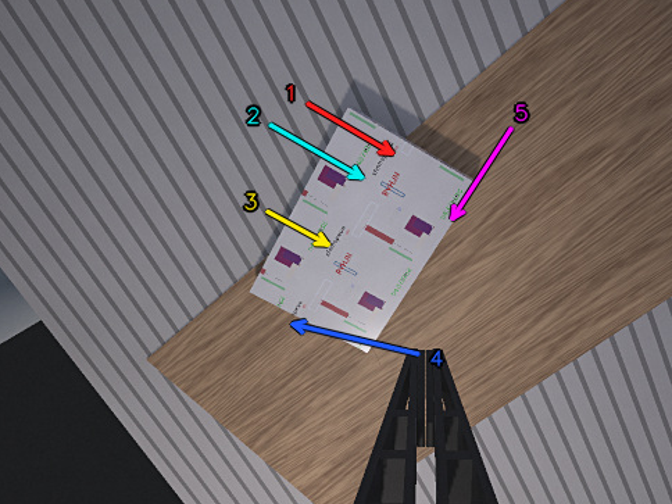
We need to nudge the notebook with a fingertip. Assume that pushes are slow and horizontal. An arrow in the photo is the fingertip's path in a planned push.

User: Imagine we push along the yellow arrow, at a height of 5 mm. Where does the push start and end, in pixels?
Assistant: From (267, 211) to (327, 244)

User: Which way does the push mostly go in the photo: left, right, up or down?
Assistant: right

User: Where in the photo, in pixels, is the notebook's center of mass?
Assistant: (360, 237)

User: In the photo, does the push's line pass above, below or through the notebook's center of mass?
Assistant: Below it

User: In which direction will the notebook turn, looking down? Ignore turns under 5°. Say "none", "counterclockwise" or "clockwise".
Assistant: counterclockwise
